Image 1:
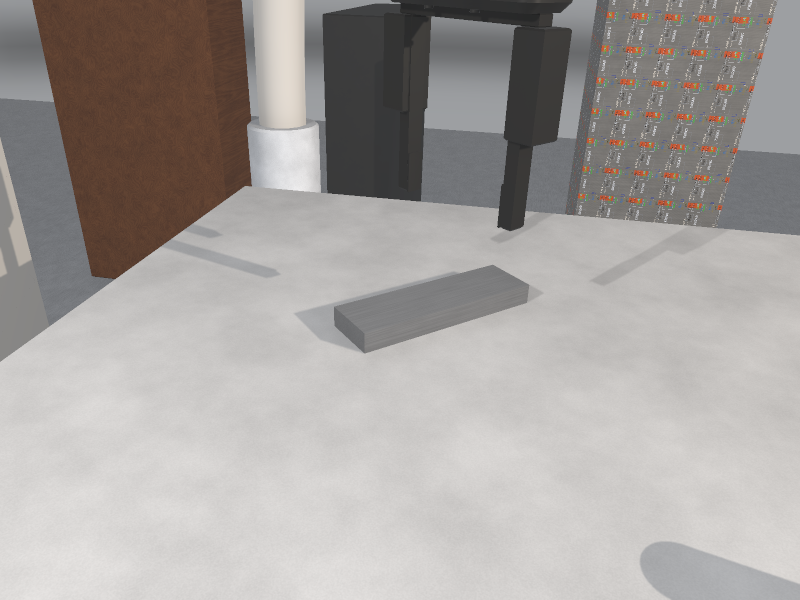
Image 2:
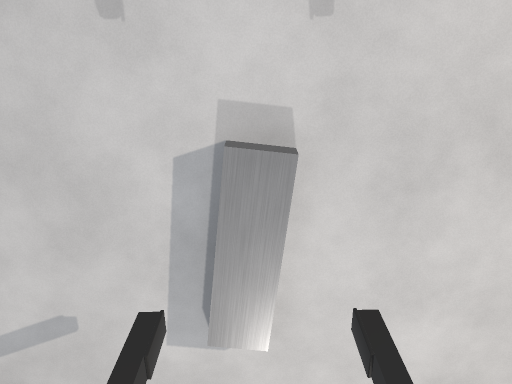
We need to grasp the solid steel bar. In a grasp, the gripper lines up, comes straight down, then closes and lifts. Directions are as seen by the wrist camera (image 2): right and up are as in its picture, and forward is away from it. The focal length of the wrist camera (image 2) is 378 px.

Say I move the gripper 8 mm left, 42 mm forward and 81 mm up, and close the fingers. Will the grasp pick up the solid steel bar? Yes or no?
No

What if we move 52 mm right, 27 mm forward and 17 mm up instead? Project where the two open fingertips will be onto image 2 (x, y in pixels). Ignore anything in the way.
(286, 265) and (445, 263)

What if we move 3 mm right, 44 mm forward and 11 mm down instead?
(191, 313) and (336, 311)
